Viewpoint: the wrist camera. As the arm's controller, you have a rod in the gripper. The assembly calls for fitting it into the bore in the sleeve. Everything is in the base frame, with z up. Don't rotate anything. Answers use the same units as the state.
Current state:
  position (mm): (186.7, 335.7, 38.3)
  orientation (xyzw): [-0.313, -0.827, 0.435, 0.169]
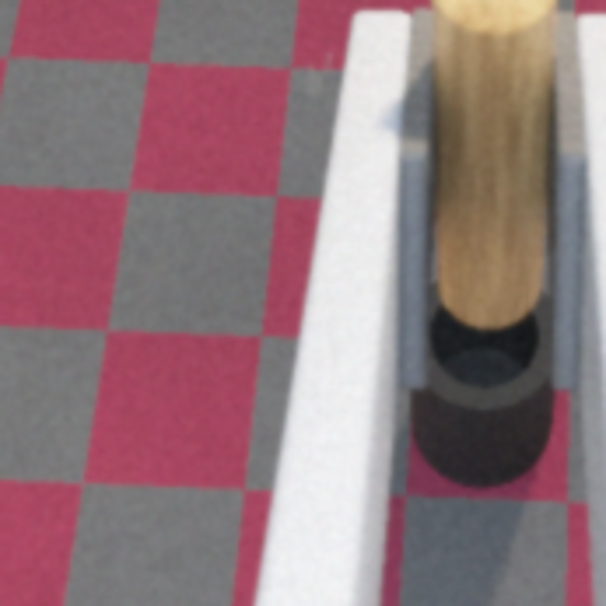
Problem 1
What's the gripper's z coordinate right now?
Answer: 38.3

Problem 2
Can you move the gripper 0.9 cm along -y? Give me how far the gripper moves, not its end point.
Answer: (0.0, -9.0, 0.0)

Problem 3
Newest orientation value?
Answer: [-0.313, -0.827, 0.435, 0.169]
